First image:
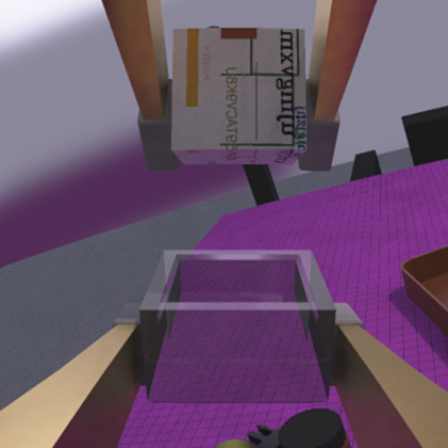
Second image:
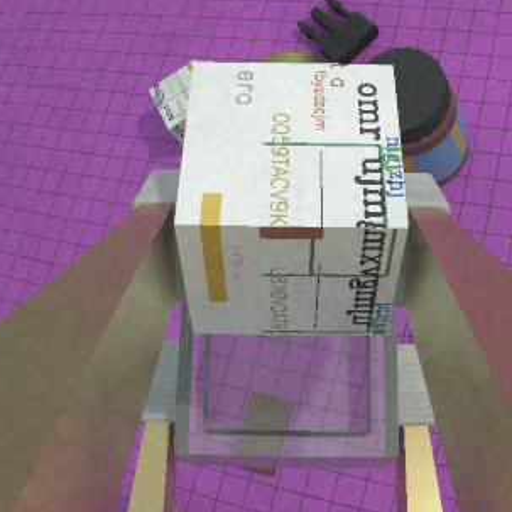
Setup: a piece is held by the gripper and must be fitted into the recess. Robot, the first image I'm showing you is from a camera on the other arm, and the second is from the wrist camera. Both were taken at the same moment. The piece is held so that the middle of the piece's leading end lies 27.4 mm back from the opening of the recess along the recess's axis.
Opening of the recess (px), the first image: [237, 275]
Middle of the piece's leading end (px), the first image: [238, 157]
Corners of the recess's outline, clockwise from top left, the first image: [179, 255], [295, 255], [309, 300], [165, 300]
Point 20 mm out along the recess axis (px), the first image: [237, 194]
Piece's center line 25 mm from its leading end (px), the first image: [238, 60]
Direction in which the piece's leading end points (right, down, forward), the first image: [0.00, 0.99, 0.15]
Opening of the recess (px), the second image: [287, 347]
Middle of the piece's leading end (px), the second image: [290, 254]
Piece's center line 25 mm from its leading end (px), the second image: [292, 154]
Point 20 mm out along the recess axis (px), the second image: [288, 320]
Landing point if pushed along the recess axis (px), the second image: [289, 301]
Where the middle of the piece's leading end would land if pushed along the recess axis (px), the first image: [238, 263]

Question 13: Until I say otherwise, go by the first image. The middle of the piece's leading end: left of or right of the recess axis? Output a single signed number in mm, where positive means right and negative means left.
0.2

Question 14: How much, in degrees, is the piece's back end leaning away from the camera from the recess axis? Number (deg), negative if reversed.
15

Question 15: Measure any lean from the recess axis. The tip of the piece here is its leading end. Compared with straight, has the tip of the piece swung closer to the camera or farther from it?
closer

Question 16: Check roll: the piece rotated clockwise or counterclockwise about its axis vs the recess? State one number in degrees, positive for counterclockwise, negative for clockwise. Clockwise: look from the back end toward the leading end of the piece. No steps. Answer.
0

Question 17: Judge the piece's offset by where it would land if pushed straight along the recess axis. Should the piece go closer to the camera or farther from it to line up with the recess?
Closer

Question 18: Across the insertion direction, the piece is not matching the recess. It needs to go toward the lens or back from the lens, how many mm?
Toward the lens, 9.0 mm.
